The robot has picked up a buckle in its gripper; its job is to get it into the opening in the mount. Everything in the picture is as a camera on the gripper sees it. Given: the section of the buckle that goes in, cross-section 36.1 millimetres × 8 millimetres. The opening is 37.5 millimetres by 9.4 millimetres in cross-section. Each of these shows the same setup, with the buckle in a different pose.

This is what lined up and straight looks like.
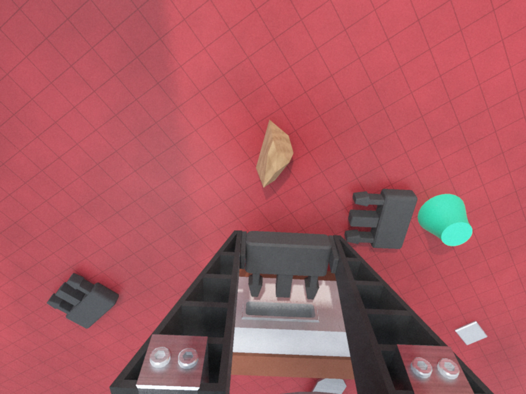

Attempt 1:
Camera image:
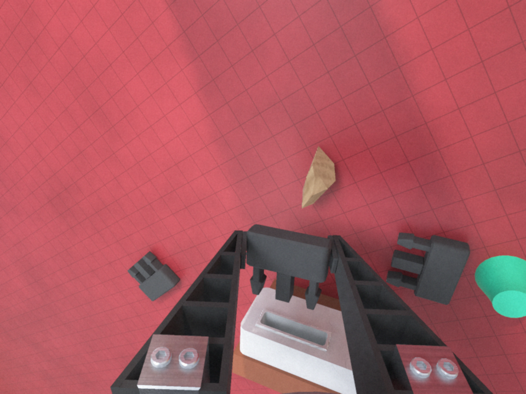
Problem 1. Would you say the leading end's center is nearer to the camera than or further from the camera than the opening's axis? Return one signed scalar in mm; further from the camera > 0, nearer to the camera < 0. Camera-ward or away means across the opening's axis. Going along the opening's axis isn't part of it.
-5
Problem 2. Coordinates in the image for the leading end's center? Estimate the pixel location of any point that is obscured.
[284, 297]
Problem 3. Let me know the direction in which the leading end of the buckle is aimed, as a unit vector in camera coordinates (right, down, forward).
[-0.03, 0.92, 0.38]

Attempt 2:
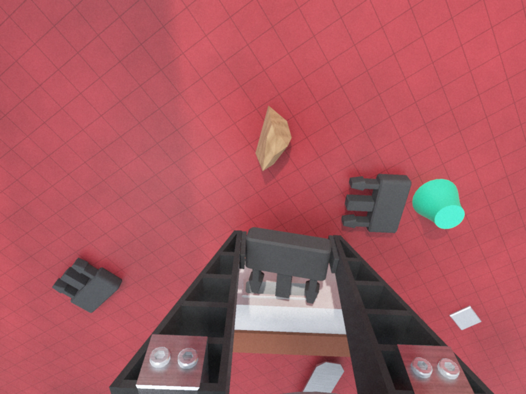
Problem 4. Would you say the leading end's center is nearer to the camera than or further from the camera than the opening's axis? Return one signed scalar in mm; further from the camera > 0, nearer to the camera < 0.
-11
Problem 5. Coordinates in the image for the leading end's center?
[283, 292]
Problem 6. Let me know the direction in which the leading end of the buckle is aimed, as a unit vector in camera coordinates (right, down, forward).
[-0.05, 0.85, 0.52]

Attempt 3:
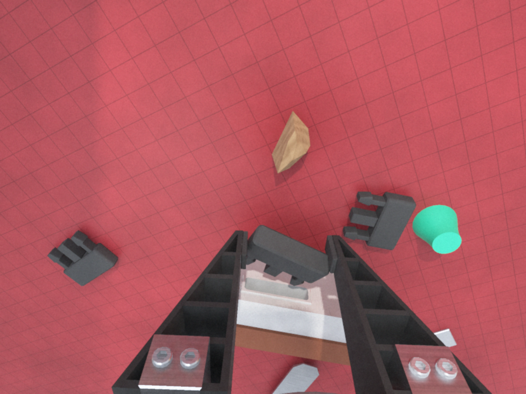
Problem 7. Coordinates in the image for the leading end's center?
[271, 268]
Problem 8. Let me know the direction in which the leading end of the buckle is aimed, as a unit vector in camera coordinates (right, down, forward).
[-0.28, 0.42, 0.86]

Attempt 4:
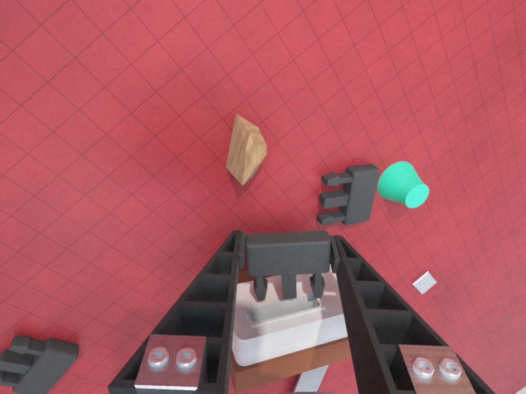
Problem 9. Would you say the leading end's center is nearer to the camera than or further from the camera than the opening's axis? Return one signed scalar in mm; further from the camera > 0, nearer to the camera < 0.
4
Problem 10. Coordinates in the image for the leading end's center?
[289, 293]
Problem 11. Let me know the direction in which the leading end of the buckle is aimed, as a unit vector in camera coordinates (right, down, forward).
[0.06, 0.88, 0.48]

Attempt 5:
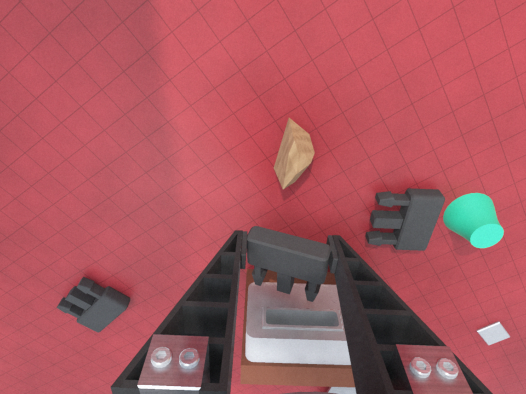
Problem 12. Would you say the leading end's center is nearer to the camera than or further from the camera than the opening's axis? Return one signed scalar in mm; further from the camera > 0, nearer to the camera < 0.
12
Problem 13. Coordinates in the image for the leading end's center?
[285, 287]
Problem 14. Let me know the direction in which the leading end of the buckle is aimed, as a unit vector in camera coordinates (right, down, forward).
[0.01, 0.77, 0.64]

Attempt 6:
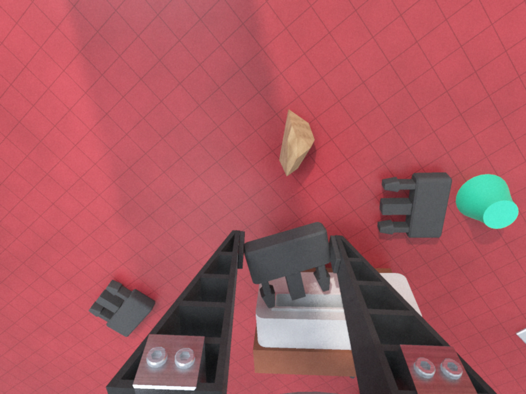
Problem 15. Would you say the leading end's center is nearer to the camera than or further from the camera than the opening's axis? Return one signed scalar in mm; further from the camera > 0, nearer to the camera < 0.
-1
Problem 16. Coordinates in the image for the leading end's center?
[297, 294]
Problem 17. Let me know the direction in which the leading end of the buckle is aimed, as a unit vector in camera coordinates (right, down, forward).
[0.22, 0.88, 0.43]

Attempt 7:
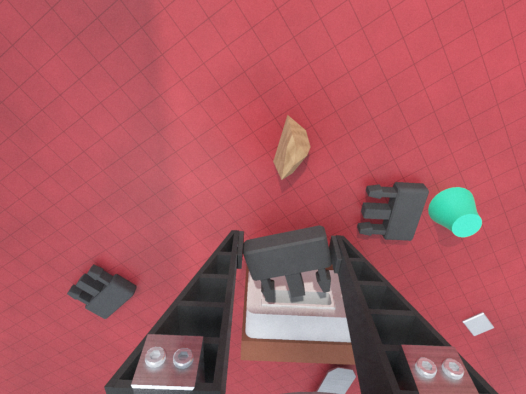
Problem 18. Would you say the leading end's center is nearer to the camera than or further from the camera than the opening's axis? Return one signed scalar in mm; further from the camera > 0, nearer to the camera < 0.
-10
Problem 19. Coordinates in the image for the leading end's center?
[298, 291]
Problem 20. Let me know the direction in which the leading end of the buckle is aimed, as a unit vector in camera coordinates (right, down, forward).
[0.25, 0.83, 0.50]
